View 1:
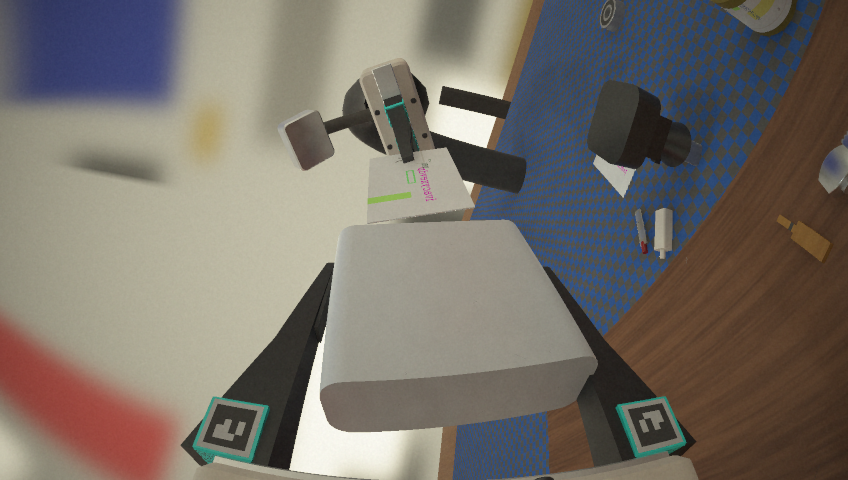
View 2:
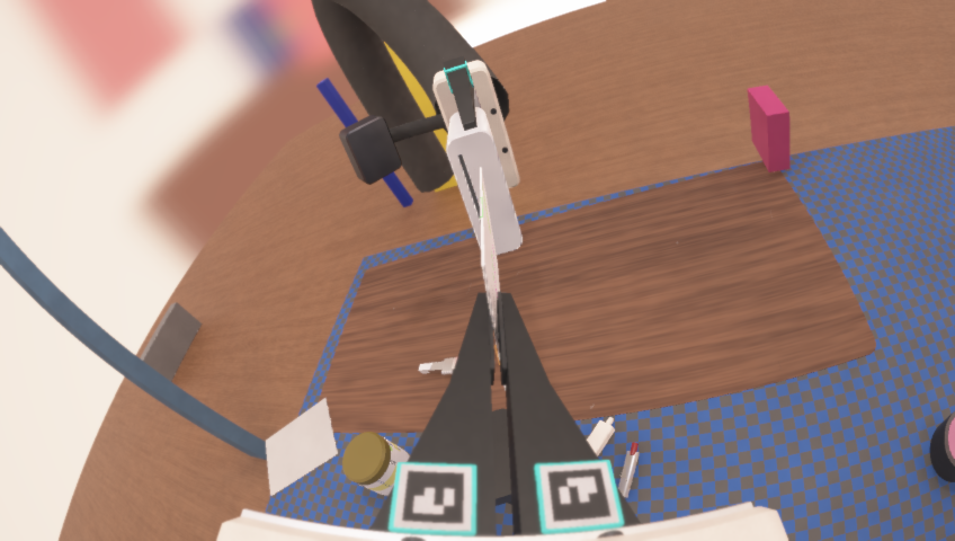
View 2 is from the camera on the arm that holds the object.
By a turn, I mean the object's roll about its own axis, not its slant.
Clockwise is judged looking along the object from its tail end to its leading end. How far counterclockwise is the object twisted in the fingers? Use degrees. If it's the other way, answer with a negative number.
11

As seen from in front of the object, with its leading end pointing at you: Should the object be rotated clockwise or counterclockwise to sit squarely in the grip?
Counterclockwise

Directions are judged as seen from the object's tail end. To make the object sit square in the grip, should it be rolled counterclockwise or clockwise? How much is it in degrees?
11° clockwise
